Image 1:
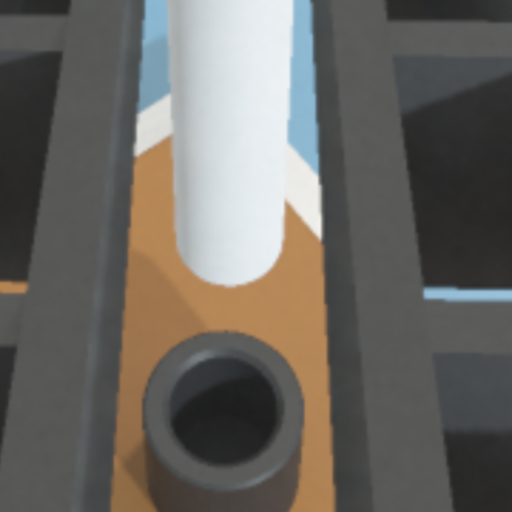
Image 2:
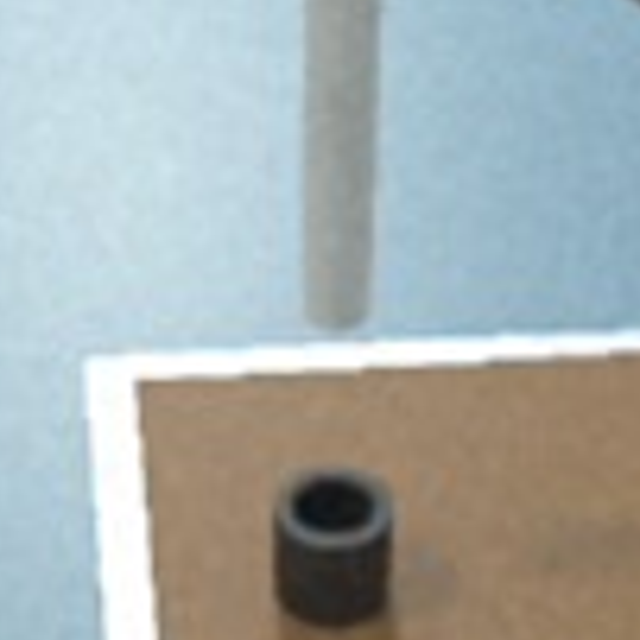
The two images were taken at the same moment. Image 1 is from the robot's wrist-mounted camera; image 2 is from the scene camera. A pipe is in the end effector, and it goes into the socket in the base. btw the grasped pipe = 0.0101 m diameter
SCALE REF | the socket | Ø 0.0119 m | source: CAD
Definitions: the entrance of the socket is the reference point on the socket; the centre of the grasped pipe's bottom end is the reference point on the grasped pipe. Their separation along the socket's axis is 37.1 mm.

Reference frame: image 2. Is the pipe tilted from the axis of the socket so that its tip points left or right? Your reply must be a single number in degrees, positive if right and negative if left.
0
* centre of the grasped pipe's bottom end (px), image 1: (229,235)
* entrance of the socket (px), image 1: (223,406)
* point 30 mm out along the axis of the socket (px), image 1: (224,273)
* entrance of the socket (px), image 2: (333,505)
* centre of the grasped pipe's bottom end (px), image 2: (335,308)
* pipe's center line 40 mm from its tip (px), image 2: (341,71)
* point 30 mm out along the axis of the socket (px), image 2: (337,348)
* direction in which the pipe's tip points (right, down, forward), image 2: [0.00, 0.62, 0.79]
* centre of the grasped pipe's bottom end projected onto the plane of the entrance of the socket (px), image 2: (330,504)
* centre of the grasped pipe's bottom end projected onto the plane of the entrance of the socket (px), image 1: (227,405)
